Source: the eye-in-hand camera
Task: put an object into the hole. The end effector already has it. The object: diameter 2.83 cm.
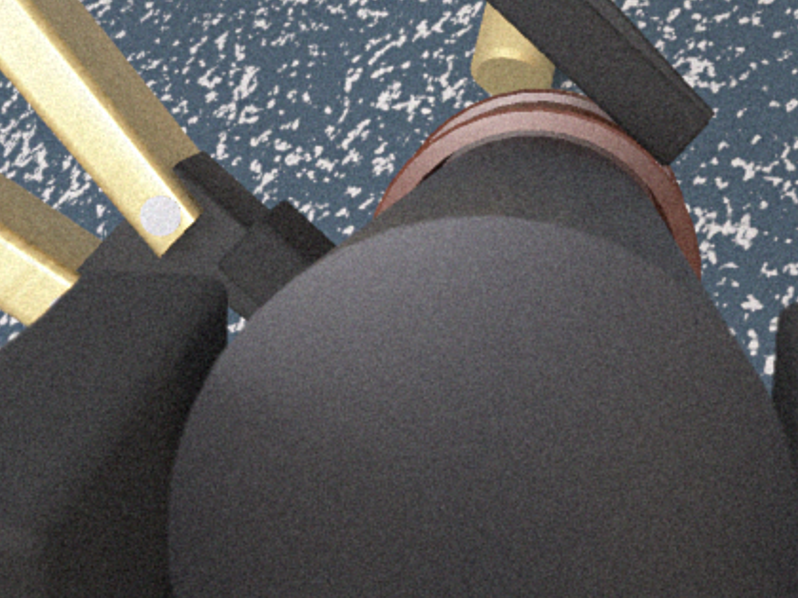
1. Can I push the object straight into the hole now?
Yes. It's lined up and straight, so guide it straight in.
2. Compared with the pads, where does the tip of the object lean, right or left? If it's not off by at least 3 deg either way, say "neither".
neither
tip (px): x=531, y=276
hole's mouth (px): x=531, y=277
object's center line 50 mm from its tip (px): x=514, y=367
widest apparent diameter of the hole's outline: 296 px
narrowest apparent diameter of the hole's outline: 293 px
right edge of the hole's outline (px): x=679, y=277
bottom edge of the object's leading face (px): x=531, y=416
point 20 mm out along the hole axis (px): x=527, y=305
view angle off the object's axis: 7 deg
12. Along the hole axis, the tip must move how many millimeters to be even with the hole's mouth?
Unclear from nearly end-on: roughly 0 to 14 mm. A look from the side would help.
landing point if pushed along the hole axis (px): x=532, y=270
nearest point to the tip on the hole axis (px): x=530, y=283
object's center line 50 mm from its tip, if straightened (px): x=515, y=366
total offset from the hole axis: 0.7 mm
